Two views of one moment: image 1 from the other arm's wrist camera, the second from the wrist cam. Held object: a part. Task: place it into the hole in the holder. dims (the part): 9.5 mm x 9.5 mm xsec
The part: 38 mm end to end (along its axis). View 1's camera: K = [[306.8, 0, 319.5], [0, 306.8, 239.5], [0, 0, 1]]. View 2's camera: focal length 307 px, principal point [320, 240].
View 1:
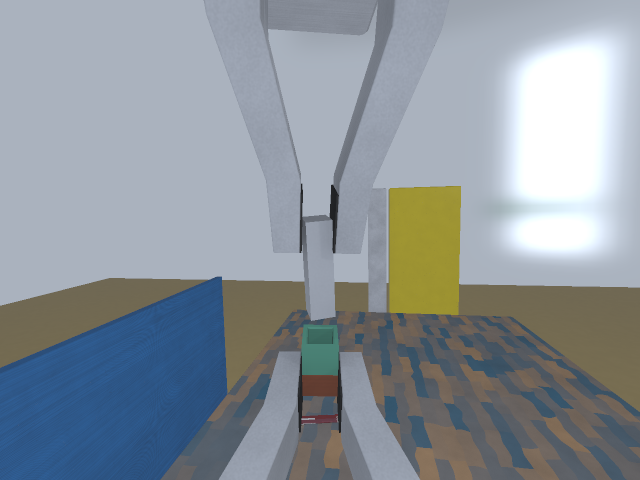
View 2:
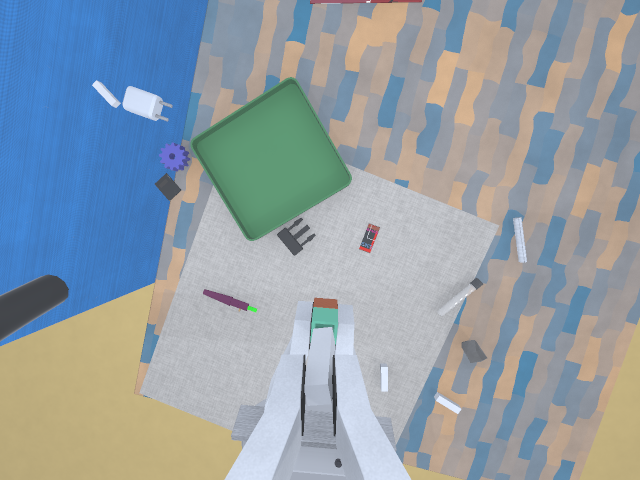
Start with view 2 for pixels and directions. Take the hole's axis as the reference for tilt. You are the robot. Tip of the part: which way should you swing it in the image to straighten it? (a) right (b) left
b

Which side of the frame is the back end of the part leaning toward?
Left

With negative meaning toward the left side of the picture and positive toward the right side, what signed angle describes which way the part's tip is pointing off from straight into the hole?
+3°

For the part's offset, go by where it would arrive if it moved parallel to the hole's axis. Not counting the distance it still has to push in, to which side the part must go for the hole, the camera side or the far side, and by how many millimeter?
To the far side, 4 mm.

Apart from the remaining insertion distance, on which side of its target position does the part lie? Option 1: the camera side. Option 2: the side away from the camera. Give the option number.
1

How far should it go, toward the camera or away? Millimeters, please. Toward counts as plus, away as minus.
-4 mm

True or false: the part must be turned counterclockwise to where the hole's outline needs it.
False

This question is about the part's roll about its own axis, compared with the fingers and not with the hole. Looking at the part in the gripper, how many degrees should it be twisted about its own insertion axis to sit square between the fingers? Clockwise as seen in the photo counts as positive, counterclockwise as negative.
10°

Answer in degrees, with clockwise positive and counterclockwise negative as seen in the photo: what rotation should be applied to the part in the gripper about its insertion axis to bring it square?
+10°

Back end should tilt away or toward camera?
away

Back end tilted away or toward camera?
toward
